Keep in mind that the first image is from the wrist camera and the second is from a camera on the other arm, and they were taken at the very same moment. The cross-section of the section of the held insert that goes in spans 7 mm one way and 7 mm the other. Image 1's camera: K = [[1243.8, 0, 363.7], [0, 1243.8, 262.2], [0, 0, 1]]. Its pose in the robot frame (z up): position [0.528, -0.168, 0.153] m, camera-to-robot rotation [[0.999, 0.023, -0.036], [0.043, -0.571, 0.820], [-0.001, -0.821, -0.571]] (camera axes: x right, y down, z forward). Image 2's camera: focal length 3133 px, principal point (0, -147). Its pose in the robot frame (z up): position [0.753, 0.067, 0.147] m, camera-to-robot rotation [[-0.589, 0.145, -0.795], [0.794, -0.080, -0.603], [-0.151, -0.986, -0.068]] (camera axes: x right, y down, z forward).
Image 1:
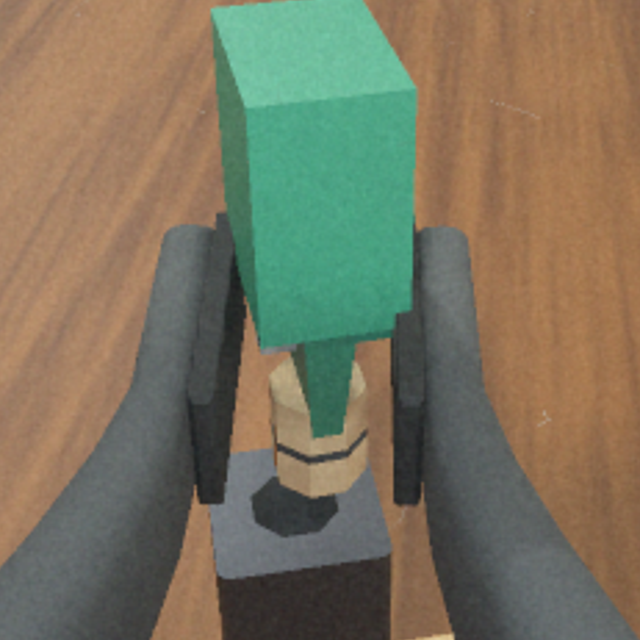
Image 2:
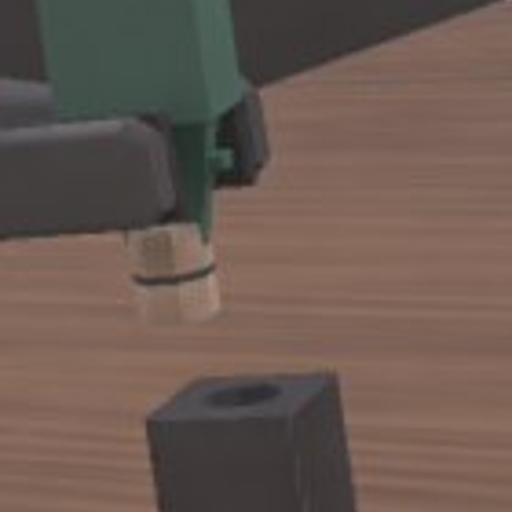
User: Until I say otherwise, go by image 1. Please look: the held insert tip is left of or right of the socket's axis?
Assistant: right
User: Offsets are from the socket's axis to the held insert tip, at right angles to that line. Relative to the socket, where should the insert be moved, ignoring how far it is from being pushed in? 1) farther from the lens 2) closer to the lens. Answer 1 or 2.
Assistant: 1
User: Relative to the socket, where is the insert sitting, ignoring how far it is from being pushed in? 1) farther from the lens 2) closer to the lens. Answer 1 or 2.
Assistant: 2
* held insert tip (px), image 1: (319, 465)
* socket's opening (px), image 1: (294, 503)
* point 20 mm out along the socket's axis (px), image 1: (286, 318)
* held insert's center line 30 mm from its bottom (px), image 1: (309, 133)
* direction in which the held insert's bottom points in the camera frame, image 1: [0.00, 0.82, 0.57]
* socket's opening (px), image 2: (241, 395)
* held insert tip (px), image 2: (180, 315)
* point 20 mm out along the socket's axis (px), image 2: (210, 182)
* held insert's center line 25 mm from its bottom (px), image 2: (140, 47)
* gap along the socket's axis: 8.2 mm
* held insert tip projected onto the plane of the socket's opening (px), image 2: (193, 402)
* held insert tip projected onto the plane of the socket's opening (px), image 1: (321, 536)
